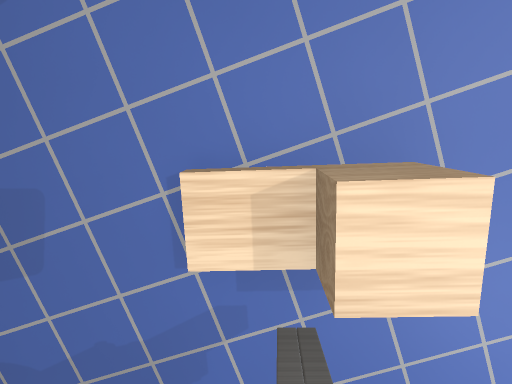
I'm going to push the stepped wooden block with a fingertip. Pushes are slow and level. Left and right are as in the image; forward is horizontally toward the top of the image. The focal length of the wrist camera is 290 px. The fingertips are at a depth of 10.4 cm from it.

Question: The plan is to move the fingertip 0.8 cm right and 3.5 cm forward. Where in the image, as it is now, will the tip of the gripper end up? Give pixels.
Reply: [324, 250]

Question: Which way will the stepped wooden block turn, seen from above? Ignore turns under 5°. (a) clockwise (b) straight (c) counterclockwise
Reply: b

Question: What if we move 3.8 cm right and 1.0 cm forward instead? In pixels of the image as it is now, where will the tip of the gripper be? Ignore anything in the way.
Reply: [406, 318]

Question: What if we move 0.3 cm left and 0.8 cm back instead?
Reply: [288, 360]

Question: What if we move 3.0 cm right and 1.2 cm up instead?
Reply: [395, 370]

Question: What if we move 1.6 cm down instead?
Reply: [292, 313]
